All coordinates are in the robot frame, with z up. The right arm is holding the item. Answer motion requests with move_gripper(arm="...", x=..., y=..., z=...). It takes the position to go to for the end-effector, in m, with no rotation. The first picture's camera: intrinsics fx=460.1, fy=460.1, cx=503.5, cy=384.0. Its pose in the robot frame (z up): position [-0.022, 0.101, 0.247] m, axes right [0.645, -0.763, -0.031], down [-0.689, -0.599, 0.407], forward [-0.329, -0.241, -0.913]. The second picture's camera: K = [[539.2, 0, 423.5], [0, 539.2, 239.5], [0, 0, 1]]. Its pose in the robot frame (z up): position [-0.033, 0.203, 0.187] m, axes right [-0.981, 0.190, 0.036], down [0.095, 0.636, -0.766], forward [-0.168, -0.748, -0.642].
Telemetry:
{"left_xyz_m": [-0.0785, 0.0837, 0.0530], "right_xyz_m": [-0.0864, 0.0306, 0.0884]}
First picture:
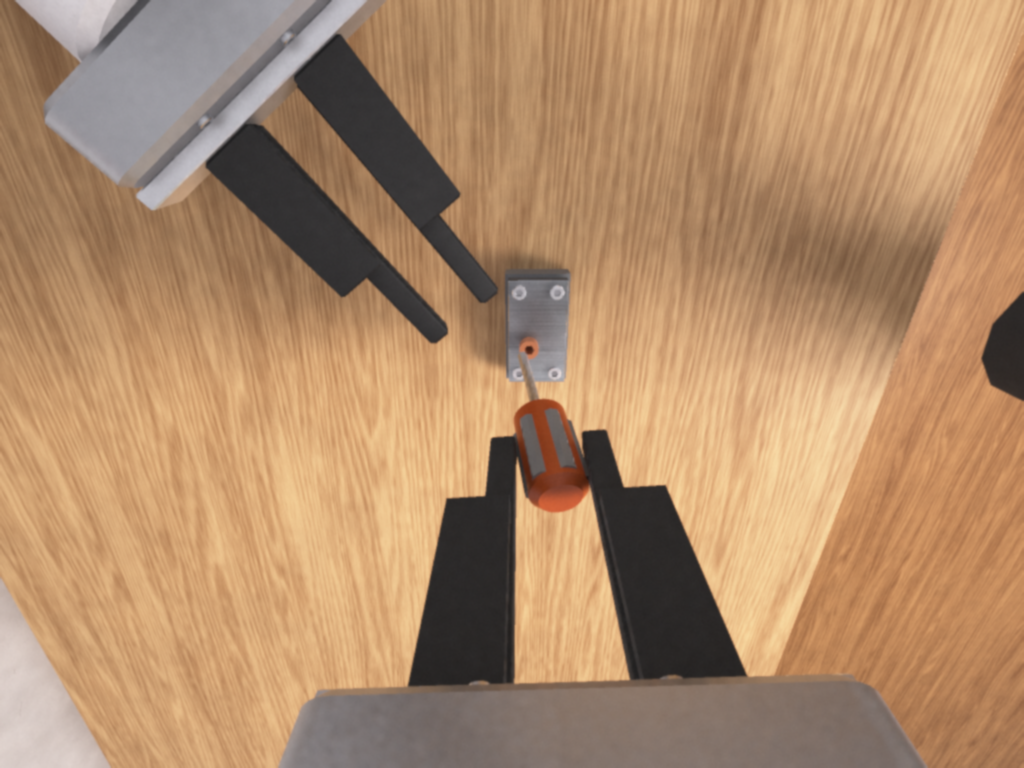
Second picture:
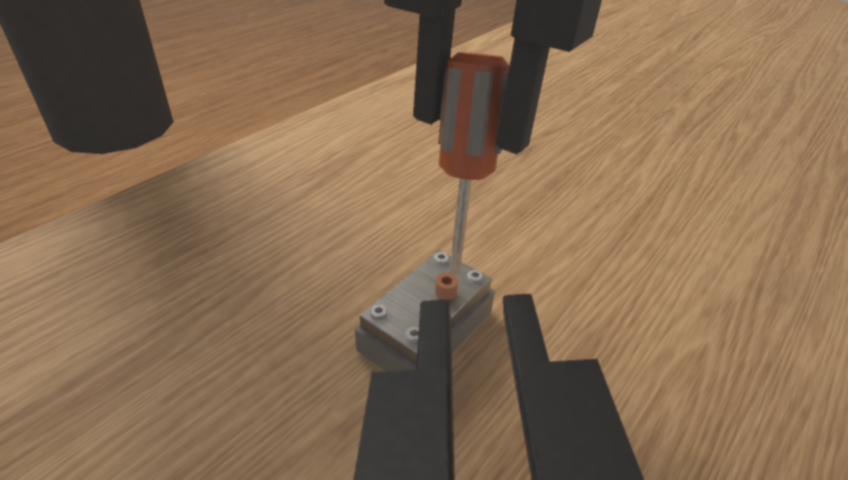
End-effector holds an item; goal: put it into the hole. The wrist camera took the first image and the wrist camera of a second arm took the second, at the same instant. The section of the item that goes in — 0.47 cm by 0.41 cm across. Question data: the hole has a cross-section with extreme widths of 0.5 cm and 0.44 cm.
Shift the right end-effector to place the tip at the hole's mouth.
move_gripper(arm="right", x=-0.0842, y=0.0280, z=0.0821)
